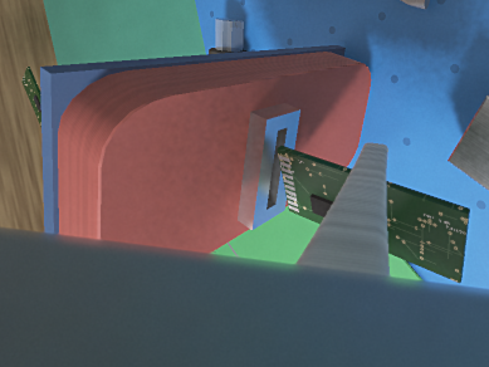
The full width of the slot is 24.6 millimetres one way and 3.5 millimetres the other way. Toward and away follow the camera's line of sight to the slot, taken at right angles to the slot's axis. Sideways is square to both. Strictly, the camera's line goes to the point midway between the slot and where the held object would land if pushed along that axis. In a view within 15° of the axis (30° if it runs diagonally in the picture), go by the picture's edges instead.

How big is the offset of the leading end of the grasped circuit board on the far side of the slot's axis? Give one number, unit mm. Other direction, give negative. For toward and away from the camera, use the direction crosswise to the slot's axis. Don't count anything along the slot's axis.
2.1
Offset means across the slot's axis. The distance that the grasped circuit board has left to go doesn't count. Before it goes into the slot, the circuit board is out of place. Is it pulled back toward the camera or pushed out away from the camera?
Pushed out
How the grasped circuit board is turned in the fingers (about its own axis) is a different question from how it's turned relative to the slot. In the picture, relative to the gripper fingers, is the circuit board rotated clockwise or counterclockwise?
It's rotated counterclockwise.
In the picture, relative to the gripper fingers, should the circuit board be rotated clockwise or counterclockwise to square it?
It should be rotated clockwise.
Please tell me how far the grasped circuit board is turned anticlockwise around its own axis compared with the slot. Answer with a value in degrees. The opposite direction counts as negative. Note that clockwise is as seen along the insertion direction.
17
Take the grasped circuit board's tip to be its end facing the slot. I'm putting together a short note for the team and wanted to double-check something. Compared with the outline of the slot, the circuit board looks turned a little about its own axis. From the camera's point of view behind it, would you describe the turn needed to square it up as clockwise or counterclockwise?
Clockwise
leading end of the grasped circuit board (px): [284, 179]
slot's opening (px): [276, 169]
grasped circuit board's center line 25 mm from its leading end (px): [362, 209]
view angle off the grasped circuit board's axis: 56°
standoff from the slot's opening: 2.7 mm
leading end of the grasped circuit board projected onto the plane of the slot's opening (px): [277, 175]
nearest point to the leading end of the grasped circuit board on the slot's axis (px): [283, 173]
